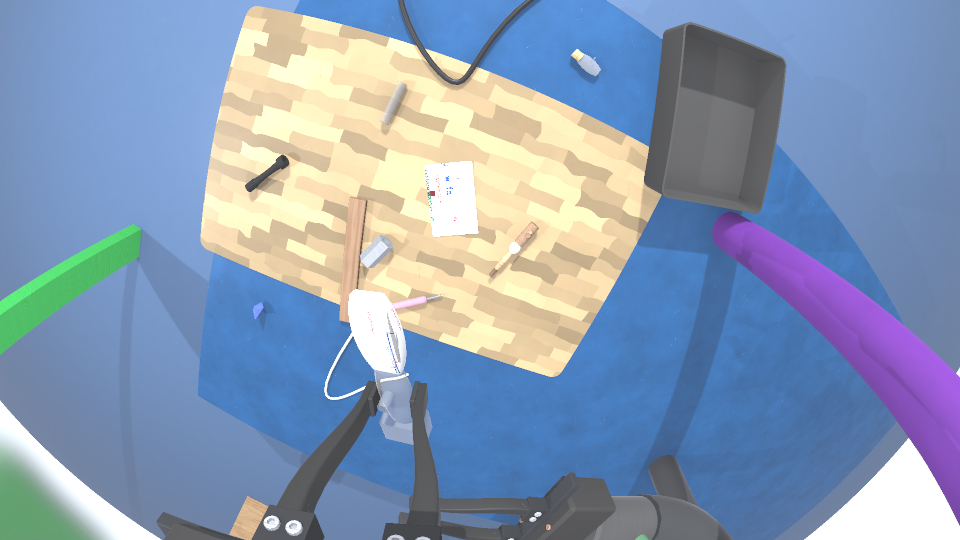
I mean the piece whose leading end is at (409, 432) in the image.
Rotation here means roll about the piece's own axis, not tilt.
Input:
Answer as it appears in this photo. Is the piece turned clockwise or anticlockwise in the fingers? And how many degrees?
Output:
Clockwise, 12.5 degrees
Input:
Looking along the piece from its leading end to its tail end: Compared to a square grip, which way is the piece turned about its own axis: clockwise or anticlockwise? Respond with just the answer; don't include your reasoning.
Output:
Anticlockwise
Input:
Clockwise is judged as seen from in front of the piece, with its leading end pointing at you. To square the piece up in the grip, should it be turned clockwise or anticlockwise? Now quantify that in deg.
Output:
Clockwise, 12.5 degrees
